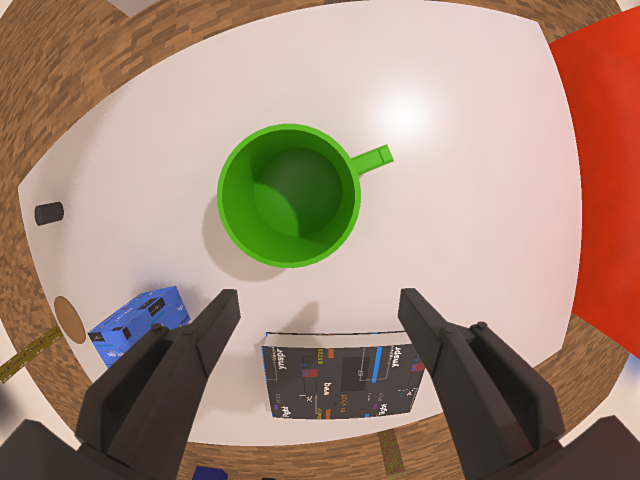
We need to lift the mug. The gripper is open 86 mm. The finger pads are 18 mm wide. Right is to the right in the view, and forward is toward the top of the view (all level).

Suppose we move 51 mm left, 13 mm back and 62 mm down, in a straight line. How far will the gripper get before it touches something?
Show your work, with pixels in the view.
Path of the gripper's tip: (319, 306) to (254, 282)
Height above the table: 108 mm to 46 mm
Nothing is in the way.
Answer: All the way
